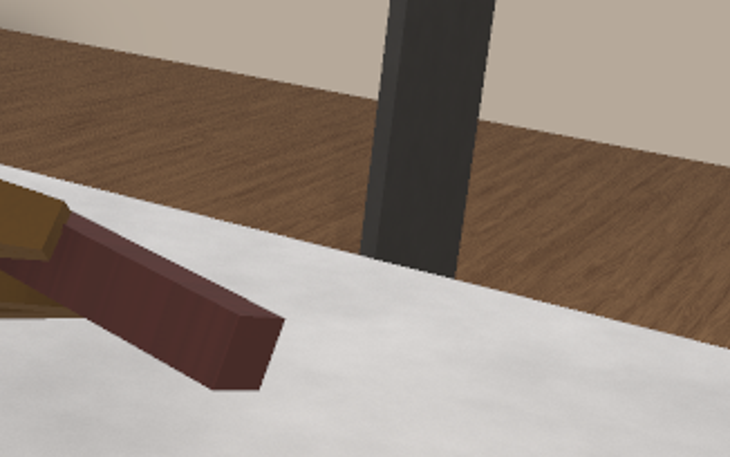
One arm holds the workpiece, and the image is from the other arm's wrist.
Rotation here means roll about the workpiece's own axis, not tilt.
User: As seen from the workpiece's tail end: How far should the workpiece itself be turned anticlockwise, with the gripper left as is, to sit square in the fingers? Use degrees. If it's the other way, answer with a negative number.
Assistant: 31.7

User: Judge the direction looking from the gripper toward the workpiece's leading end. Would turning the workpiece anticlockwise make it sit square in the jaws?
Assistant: Yes
